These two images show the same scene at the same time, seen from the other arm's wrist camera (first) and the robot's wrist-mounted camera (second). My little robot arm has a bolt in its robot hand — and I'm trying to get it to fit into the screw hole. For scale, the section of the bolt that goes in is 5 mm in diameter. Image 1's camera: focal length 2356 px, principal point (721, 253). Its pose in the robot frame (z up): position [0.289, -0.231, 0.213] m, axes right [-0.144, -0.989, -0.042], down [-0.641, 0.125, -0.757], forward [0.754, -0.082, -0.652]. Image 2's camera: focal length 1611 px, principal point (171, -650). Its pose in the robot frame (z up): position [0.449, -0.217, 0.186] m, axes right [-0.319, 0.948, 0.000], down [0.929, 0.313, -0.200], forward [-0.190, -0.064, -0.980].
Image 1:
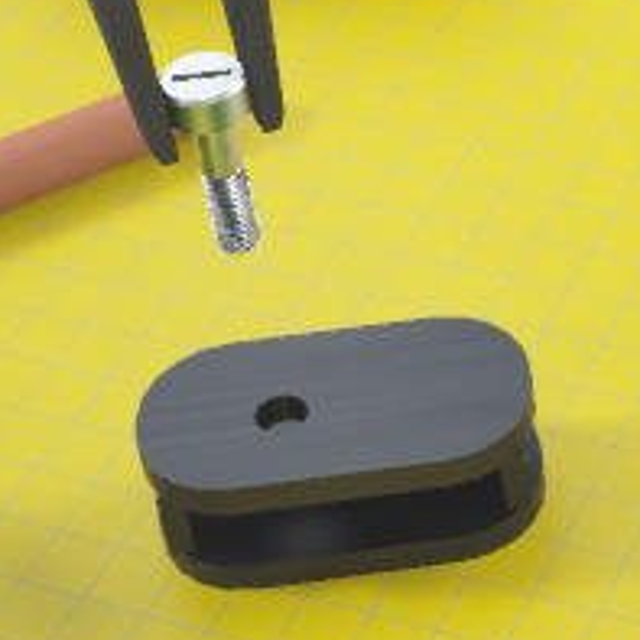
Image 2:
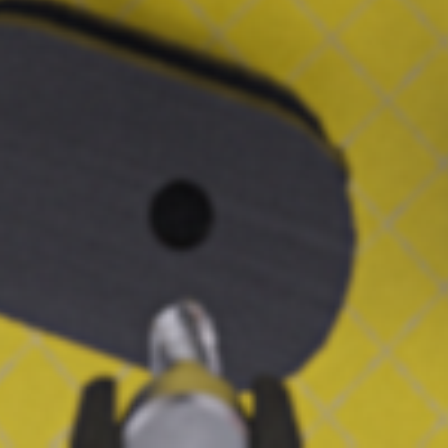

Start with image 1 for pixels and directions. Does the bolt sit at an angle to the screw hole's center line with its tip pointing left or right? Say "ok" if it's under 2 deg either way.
ok
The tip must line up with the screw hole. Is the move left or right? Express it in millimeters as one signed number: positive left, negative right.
-0.2
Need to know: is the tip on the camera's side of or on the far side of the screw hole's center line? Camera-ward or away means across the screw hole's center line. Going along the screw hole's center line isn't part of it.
far side
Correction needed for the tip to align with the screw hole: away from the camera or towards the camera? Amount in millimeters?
0.8 mm towards
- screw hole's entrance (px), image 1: (281, 414)
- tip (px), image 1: (240, 242)
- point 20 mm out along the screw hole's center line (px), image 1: (252, 288)
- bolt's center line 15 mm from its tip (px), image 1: (215, 136)
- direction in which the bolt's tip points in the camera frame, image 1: [0.04, 0.76, 0.65]
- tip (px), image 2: (183, 334)
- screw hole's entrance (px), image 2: (181, 215)
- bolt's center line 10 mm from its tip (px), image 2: (184, 388)
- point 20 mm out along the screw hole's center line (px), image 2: (182, 293)
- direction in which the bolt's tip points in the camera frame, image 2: [0.00, 0.20, 0.98]
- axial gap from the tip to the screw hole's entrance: 26.4 mm
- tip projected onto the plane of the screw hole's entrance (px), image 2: (181, 225)
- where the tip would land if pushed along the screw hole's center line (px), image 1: (278, 409)
